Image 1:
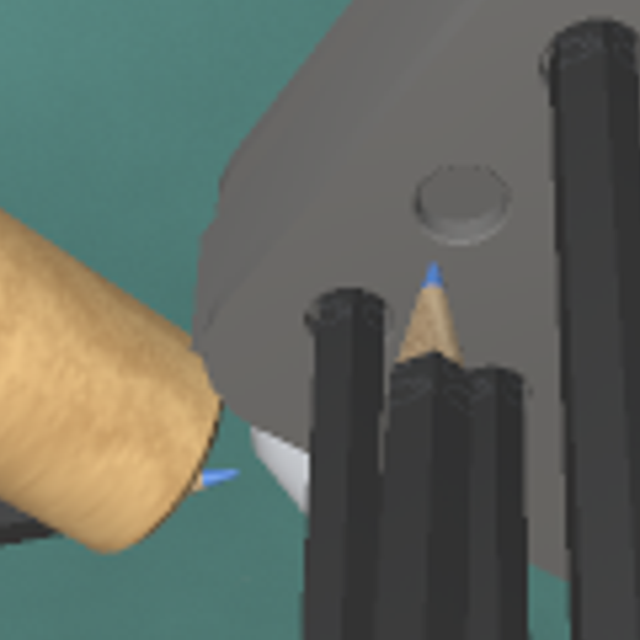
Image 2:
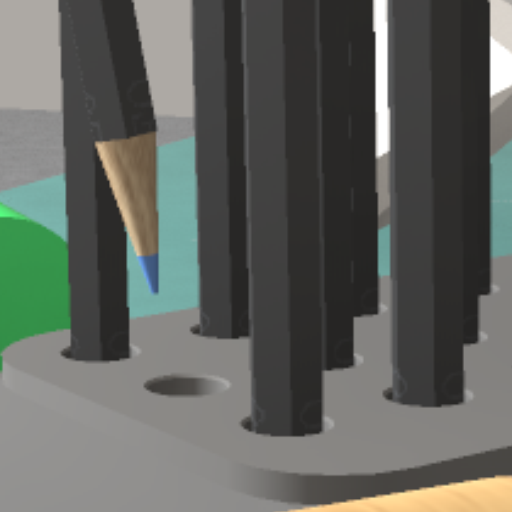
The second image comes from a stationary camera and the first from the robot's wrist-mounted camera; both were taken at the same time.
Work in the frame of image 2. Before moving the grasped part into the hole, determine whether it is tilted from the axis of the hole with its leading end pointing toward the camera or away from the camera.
Toward
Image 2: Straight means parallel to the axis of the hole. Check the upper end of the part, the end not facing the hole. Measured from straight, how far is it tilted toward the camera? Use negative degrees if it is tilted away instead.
-2°
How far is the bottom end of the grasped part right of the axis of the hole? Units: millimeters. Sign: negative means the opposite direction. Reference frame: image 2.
-3.6
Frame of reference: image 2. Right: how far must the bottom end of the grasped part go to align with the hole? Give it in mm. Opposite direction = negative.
3.6
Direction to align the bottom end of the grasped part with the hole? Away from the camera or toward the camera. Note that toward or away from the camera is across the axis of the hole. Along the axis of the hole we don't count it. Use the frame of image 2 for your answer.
Away
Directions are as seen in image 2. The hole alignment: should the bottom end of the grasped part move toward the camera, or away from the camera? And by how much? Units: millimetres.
Away, 1.8 mm
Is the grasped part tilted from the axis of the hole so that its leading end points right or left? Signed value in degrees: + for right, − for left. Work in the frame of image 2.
9
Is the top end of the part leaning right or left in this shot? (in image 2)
Left.
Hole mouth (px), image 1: (461, 205)
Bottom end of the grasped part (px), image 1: (434, 267)
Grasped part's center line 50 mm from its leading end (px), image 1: (420, 607)
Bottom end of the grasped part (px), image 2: (155, 293)
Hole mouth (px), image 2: (187, 384)
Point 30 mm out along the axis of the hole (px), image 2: (180, 145)
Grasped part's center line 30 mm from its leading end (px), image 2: (109, 52)
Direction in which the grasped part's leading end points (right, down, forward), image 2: [0.19, 0.98, 0.08]
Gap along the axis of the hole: 12.1 mm
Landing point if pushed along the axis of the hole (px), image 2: (158, 389)
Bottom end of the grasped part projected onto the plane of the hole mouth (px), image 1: (434, 185)
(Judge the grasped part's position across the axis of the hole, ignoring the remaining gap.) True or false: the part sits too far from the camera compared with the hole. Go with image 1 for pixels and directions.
False
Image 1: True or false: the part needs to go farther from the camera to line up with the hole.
True
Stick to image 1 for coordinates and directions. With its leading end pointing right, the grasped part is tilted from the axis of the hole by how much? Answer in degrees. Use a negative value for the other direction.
1
